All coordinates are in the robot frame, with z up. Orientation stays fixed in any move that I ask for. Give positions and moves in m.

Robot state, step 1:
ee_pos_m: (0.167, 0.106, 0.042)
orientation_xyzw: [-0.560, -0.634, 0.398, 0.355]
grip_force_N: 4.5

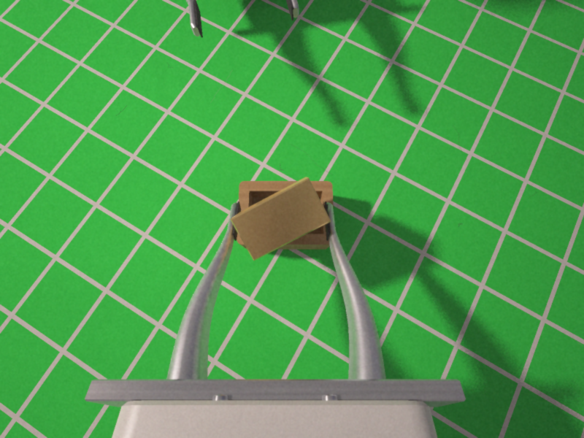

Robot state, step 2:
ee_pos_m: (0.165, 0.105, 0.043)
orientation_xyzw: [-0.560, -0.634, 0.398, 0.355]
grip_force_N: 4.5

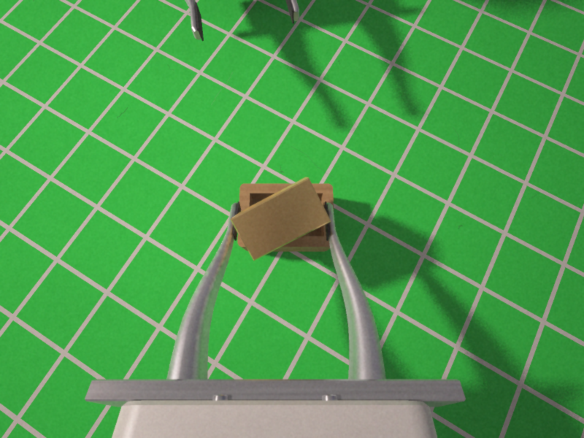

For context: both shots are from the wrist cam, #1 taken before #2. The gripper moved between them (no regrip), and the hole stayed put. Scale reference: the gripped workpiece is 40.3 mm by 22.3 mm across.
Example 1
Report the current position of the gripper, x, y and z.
(0.165, 0.105, 0.043)
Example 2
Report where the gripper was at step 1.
(0.167, 0.106, 0.042)
